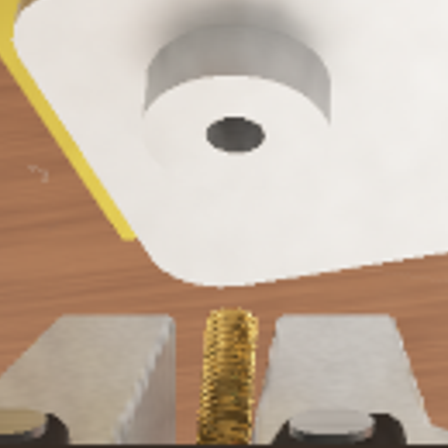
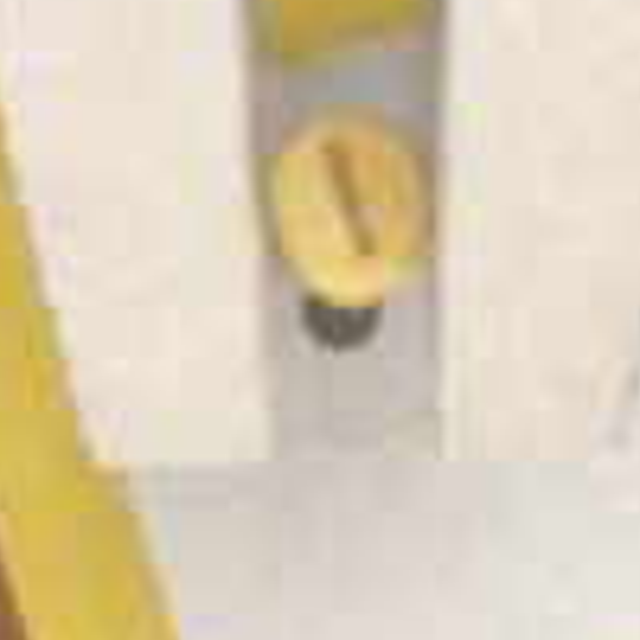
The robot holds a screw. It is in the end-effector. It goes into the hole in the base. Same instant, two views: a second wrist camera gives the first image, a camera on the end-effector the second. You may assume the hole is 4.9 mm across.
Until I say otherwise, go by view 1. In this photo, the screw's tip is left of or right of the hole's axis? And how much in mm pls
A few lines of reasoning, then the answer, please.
Leading end at (231, 321), hole at (235, 135)
Gap along the axis ≈ 17.3 mm
Pushed straight in, it lands at (243, 137)
Its miss has a component of 7.7 px right
Scale that way ≈ 12.09 px/mm
Offset = 7.7 / 12.09 = 0.6 mm
Answer: Right, 0.6 mm
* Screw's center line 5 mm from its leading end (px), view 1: (227, 380)
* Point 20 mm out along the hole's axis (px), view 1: (221, 350)
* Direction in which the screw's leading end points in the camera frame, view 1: [0.00, -0.69, 0.72]
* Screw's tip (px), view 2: (351, 270)
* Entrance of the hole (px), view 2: (340, 309)
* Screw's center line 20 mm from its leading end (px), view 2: (348, 200)
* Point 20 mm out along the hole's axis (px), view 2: (339, 257)
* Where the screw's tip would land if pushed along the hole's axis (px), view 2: (350, 313)
